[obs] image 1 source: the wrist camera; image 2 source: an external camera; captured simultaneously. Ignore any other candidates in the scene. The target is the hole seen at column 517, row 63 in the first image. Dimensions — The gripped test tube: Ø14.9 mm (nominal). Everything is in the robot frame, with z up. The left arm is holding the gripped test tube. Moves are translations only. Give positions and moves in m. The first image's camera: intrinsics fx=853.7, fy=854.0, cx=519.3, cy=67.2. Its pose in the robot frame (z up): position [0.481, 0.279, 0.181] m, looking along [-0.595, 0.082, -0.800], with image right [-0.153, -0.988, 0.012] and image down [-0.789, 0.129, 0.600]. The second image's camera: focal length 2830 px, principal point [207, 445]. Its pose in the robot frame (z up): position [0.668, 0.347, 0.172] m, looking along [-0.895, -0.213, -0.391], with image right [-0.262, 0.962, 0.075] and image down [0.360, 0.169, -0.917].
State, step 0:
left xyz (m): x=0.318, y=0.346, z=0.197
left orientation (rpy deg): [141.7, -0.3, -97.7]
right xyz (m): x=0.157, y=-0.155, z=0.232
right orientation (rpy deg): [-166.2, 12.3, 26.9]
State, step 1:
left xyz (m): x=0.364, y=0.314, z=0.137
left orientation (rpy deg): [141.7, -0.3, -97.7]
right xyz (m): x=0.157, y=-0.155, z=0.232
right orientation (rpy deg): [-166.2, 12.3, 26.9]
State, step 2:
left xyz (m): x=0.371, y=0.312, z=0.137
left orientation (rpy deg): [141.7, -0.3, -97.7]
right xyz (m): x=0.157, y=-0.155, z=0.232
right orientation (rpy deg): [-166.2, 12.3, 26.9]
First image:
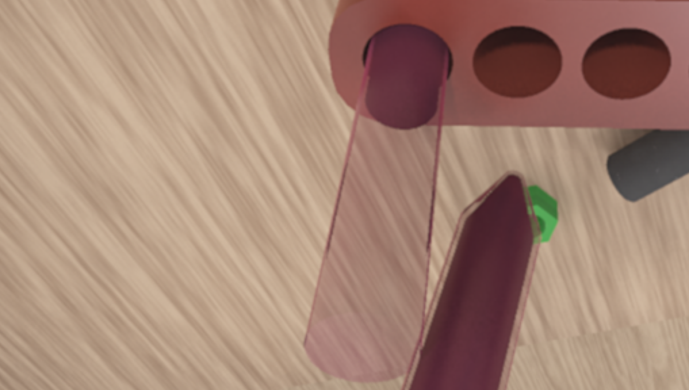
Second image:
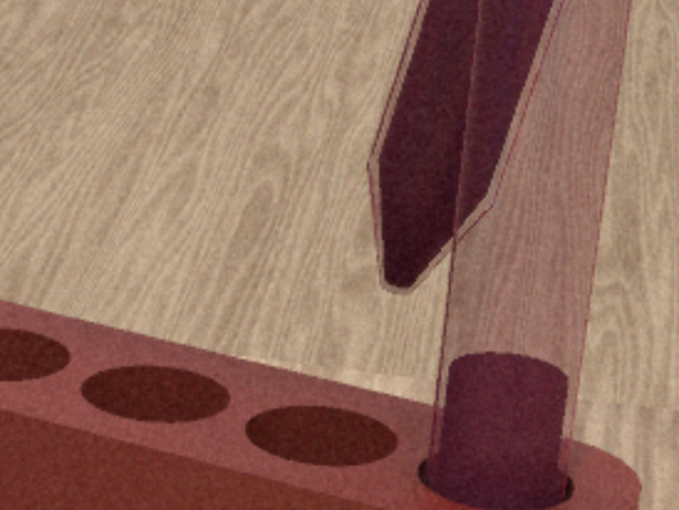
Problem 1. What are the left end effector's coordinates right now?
x=0.371, y=0.312, z=0.137

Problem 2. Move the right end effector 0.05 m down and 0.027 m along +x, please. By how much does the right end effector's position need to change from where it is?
x=0.027, y=0.000, z=-0.050

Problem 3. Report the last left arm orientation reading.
[141.7, -0.3, -97.7]

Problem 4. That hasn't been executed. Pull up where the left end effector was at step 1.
x=0.364, y=0.314, z=0.137
